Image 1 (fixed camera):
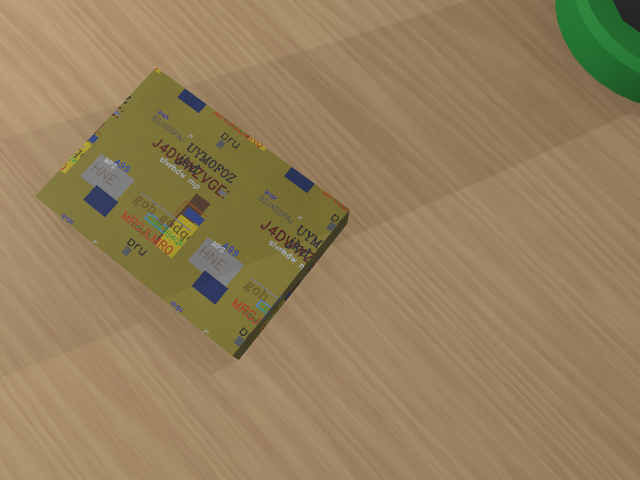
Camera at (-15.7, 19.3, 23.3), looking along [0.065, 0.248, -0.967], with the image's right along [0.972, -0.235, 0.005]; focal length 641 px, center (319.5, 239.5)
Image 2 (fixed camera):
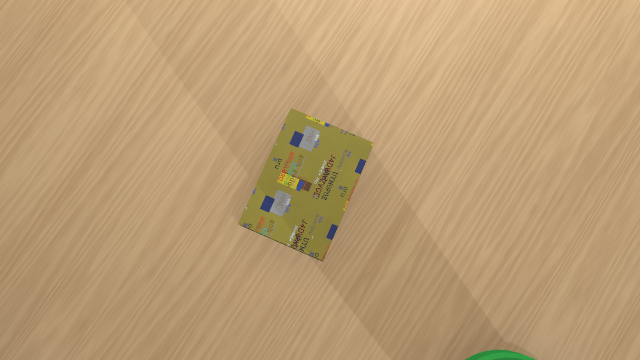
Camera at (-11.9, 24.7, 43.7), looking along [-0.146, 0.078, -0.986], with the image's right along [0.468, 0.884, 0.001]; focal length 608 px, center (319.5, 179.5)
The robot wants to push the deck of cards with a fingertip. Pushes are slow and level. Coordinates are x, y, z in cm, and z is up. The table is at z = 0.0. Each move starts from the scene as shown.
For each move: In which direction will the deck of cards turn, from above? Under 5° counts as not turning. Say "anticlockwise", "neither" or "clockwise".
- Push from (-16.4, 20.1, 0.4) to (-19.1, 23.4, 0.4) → clockwise
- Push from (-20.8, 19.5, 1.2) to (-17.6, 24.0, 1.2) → anticlockwise
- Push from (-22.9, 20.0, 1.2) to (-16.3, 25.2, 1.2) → anticlockwise
